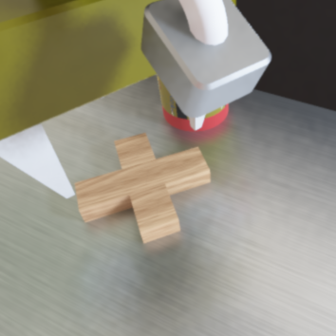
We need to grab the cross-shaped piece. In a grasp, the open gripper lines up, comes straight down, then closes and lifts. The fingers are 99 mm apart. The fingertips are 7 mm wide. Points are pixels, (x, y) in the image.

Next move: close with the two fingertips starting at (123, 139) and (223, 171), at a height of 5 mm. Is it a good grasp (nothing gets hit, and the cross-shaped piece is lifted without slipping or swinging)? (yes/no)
no
